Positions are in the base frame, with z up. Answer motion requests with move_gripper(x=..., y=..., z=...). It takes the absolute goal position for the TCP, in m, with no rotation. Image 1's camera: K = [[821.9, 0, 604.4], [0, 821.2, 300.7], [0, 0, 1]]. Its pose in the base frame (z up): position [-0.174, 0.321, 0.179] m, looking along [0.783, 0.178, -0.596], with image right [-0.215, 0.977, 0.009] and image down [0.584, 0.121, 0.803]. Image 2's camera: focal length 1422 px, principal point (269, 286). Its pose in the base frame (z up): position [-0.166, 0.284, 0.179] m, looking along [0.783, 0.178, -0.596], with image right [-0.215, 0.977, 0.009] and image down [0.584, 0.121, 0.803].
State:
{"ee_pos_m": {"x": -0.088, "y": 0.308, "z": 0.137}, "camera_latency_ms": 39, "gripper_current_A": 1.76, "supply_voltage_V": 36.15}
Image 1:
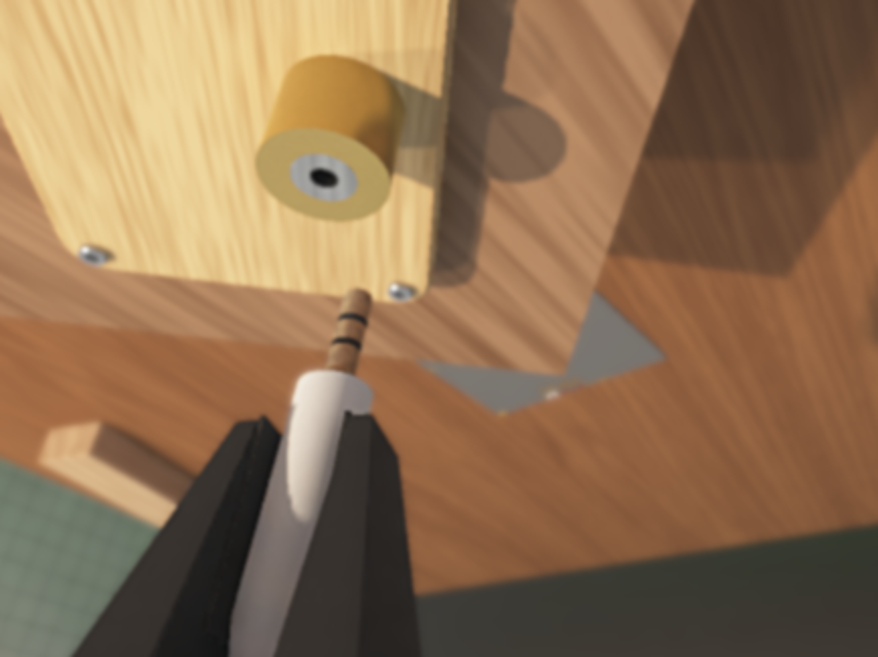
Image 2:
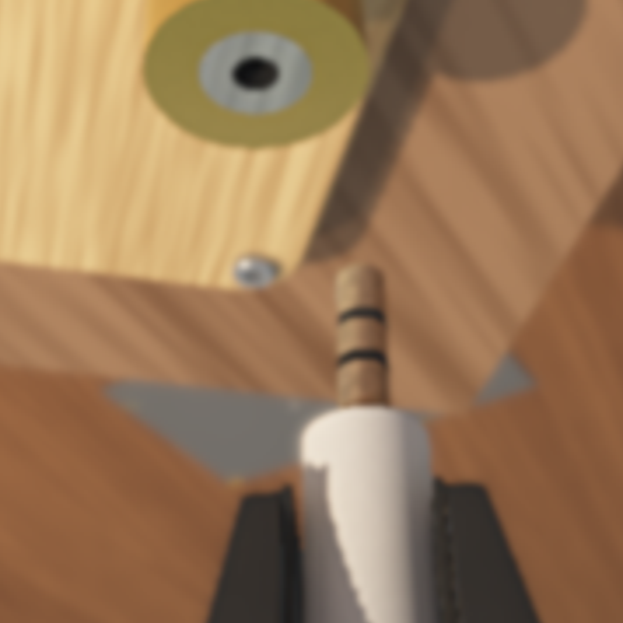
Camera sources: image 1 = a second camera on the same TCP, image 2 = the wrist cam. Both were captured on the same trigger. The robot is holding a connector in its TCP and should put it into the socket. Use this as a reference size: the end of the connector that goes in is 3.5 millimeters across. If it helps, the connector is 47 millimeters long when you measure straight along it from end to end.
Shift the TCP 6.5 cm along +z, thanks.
move_gripper(x=-0.088, y=0.308, z=0.202)

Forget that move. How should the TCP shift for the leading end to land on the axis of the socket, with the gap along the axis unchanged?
move_gripper(x=-0.088, y=0.300, z=0.137)
